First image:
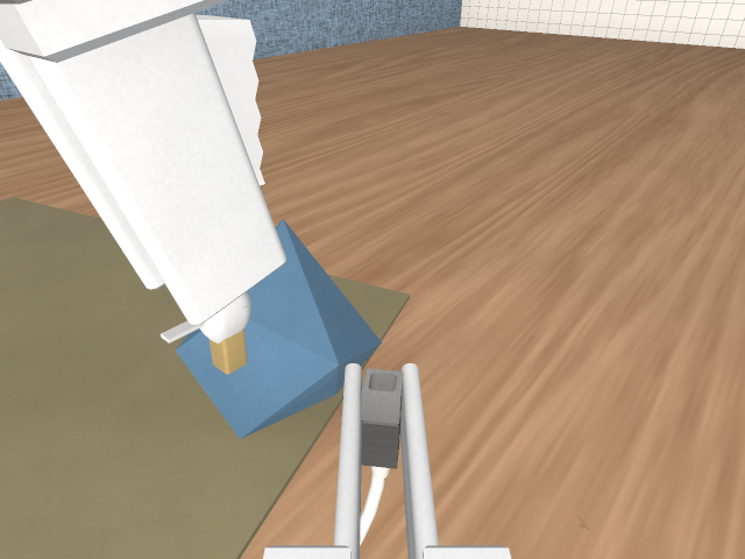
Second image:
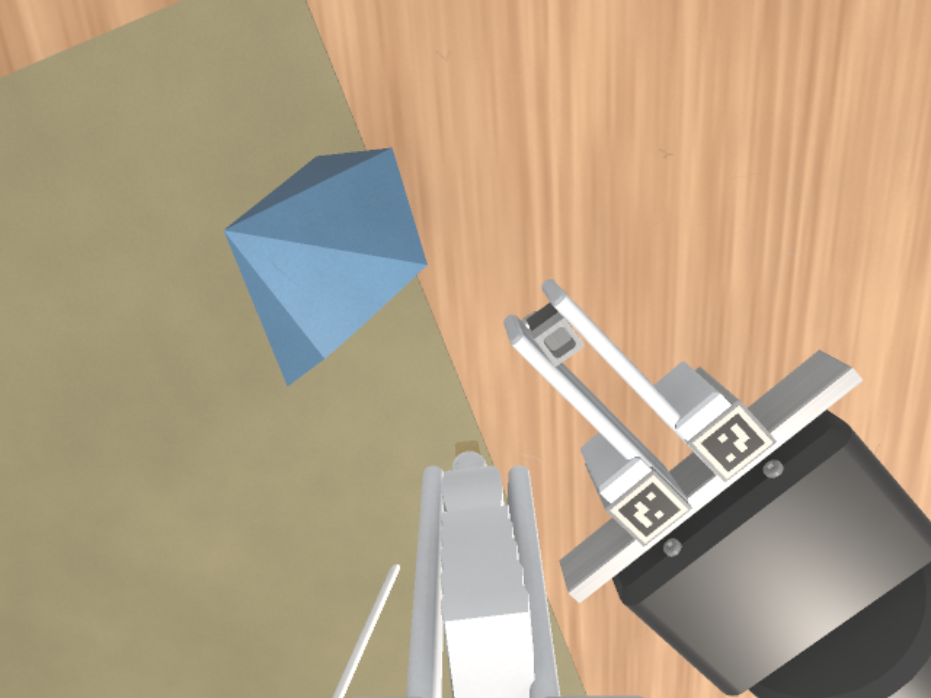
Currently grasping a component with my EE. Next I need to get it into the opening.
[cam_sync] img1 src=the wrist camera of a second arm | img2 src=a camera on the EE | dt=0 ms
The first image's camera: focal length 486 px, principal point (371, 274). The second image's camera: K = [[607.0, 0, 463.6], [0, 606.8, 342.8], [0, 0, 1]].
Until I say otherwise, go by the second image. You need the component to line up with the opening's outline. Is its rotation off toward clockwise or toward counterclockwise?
It's off toward clockwise.

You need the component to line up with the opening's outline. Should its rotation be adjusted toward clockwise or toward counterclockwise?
It should be adjusted toward counterclockwise.

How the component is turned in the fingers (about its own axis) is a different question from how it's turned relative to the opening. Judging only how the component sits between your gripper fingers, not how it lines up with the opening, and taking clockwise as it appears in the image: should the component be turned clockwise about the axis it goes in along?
Yes

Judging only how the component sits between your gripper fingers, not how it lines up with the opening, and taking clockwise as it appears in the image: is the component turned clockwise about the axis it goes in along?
No

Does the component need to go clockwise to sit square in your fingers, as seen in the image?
Yes

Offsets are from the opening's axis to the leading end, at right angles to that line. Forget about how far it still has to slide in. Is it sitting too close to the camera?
No

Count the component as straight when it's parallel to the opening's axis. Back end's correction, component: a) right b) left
b

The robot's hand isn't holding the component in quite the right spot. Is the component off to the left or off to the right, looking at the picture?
It's off to the left.

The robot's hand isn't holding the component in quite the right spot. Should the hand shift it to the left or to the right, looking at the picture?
It should shift it to the right.
